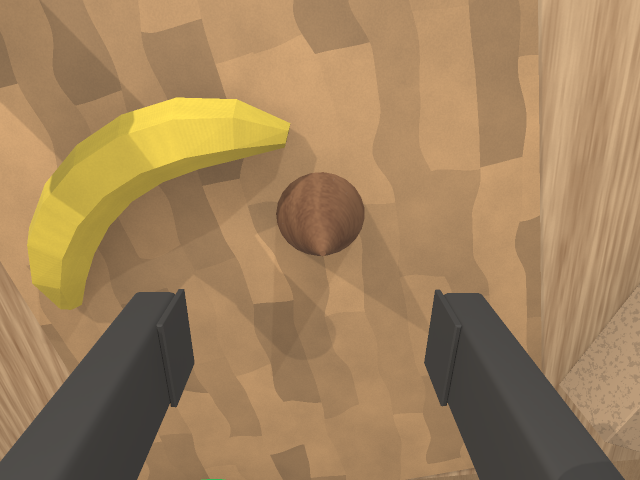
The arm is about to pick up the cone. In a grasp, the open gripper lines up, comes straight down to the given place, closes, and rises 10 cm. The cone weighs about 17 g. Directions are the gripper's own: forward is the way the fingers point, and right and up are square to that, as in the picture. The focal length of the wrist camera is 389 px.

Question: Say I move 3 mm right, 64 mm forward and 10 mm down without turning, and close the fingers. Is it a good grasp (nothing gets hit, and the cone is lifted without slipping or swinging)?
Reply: Yes.

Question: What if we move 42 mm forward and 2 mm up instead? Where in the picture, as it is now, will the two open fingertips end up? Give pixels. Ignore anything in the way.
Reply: (223, 254) and (397, 255)

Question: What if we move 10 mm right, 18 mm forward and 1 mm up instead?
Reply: (240, 289) and (446, 290)
